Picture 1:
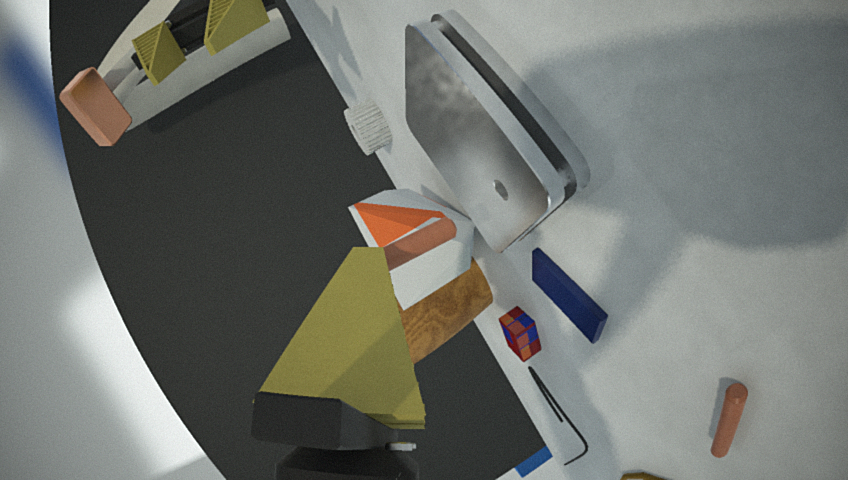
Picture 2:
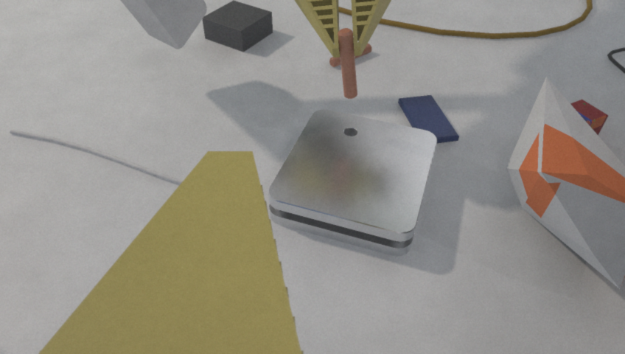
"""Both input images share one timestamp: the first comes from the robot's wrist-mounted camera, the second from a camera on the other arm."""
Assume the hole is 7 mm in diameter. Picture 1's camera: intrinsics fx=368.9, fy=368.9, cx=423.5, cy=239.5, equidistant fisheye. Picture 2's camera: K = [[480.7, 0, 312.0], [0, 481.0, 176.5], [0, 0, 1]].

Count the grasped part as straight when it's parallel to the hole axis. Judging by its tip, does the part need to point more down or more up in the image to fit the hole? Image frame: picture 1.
up

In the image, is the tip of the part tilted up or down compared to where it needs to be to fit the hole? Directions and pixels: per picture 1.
down

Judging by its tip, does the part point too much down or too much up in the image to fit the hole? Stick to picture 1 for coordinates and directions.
down

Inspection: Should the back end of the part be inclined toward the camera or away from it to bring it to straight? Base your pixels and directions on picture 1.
The back end should be inclined 7° away from the camera.

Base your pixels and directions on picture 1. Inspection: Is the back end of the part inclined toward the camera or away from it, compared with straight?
The back end is inclined 7° toward the camera.

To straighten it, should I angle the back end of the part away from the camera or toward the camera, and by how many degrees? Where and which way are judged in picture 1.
Away from the camera, 7 degrees

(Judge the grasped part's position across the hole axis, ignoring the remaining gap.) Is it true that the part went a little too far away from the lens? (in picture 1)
No

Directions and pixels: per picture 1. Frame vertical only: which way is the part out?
Toward the bottom

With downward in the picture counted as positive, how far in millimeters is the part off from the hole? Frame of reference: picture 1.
+2 mm
